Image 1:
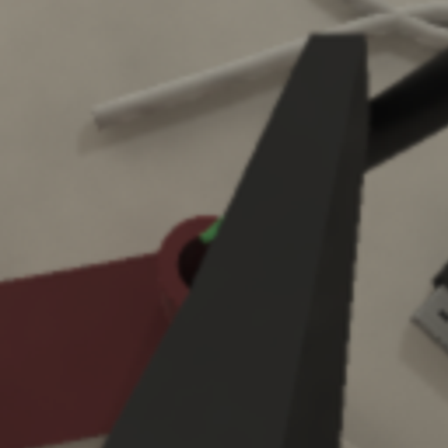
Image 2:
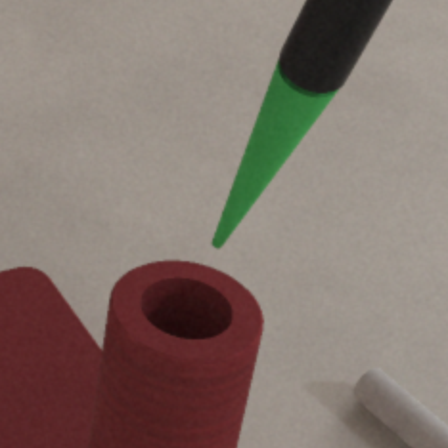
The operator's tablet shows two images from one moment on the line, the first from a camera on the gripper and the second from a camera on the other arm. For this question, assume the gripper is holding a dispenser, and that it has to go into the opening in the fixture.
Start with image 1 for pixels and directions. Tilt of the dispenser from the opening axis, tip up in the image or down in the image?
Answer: down

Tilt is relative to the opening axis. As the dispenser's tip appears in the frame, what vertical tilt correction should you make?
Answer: Tip tilted up

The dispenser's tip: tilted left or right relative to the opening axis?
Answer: left

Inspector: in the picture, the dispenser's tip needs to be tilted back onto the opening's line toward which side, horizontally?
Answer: Right

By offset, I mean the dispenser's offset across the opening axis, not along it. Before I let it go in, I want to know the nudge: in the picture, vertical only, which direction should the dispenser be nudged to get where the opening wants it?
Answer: Down

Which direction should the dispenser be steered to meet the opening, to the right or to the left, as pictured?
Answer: It should be steered to the right.

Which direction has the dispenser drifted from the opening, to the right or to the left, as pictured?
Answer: It has drifted to the left.
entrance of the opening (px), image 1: [208, 265]
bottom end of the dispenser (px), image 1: [204, 237]
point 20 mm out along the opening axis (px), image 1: [211, 239]
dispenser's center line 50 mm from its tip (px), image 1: [360, 142]
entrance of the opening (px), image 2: [186, 307]
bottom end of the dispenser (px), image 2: [217, 243]
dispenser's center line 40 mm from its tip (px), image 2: [323, 47]
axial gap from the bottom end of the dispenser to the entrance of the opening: 9.5 mm
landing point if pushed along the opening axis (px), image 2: [206, 301]
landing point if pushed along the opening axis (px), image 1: [203, 249]

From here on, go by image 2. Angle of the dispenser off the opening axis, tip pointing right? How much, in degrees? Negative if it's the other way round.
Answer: -10

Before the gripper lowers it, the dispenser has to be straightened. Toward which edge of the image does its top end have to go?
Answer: Left

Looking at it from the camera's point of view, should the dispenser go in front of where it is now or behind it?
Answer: front

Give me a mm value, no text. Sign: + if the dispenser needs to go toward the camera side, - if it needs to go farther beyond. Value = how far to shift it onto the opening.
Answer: 2.0
